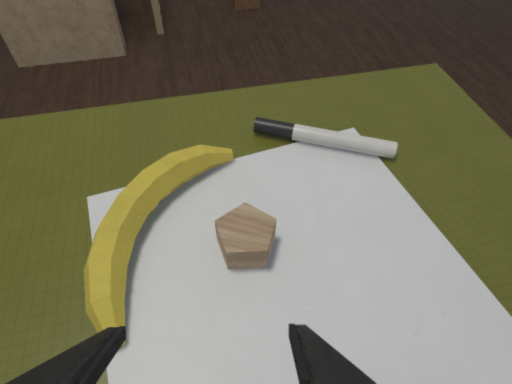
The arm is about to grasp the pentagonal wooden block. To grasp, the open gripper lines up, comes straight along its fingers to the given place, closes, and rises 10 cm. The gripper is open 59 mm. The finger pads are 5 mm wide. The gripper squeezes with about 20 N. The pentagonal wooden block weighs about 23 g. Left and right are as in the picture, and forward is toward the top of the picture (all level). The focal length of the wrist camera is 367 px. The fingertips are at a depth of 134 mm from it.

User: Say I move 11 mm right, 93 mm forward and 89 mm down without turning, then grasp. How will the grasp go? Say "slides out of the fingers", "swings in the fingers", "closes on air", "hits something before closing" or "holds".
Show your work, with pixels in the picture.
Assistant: Open fingertips: [204, 243] and [287, 242]
Their height above the table: 30 mm
Way in: clear.
Between the pads: nothing. They close 3 mm short of it.
Answer: closes on air

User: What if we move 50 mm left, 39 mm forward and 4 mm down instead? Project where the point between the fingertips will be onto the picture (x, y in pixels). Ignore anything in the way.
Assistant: [102, 244]

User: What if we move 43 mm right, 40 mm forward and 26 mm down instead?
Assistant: [306, 267]

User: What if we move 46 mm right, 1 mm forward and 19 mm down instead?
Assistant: [324, 344]
